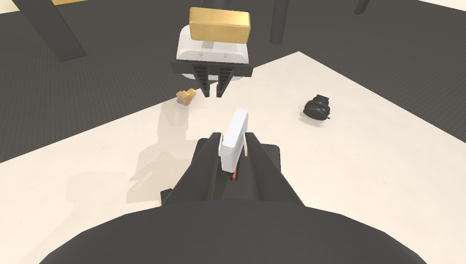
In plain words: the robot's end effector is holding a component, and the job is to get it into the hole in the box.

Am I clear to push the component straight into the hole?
No. Twist the component 10 deg anticlockwise, as seen from its tail end. Shift the component 3.9 mm away from the viewer. Then guide it straight in.

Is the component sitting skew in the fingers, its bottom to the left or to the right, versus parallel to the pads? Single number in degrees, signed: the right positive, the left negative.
0

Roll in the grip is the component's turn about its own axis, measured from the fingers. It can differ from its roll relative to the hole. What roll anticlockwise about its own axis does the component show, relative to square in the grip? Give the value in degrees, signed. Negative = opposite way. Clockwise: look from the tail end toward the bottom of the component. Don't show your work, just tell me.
-17

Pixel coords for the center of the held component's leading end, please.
(235, 157)

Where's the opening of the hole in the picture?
(235, 163)

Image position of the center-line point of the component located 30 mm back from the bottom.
(235, 134)

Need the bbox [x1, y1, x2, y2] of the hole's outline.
[228, 147, 241, 181]

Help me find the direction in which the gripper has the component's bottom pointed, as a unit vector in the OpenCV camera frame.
[0.00, 0.63, 0.77]

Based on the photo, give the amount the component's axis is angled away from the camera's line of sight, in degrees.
31 deg

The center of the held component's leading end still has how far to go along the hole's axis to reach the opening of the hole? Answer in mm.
16.5 mm

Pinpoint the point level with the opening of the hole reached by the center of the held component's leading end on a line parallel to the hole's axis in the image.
(235, 167)

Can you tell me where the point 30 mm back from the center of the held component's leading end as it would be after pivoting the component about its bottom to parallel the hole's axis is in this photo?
(235, 134)
